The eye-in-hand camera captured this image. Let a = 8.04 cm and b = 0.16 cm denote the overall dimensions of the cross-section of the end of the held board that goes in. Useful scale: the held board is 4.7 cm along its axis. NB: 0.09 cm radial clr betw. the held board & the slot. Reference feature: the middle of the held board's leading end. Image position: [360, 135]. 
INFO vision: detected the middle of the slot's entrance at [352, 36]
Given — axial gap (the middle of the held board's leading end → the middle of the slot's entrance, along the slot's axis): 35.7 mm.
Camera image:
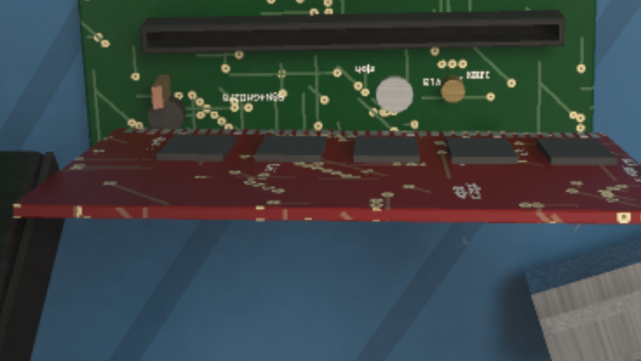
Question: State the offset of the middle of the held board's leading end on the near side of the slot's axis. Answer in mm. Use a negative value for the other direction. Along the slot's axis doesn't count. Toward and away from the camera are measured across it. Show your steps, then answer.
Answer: Leading end at [360, 135], slot at [352, 36]
Gap along the axis ≈ 35.7 mm
Pushed straight in, it lands at [362, 69]
Its miss has a component of 32.8 px to the far side
Scale that way ≈ 4.81 px/mm
Offset = 32.8 / 4.81 = 6.8 mm
Answer: -6.8
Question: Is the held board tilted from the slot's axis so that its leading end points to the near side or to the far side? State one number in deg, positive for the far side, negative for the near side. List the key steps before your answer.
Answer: If it were straight, the held board would be seen about 21° from end-on
It's seen about 11° from end-on
Its tail end leans 21 - 11 = 10° to the near side, so its leading end points to the far side
Answer: 10
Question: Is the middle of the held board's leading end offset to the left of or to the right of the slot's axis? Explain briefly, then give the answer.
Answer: Leading end at [360, 135], slot at [352, 36]
Gap along the axis ≈ 35.7 mm
Pushed straight in, it lands at [362, 69]
Its miss has a component of 12.4 px right
Scale that way ≈ 5.0 px/mm
Offset = 12.4 / 5.0 = 2.5 mm
Answer: Right
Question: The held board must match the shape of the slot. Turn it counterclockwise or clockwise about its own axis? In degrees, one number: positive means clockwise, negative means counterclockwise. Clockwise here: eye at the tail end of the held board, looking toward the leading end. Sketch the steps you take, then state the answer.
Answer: Across its leading end, its midline runs from [129, 132] to [592, 137]
Matched to the slot, that would run from [129, 139] to [592, 131]
So it's rolled about 2° clockwise
Answer: -2
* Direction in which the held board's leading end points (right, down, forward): [0.01, -0.04, 1.00]
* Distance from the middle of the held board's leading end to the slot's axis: 7.3 mm
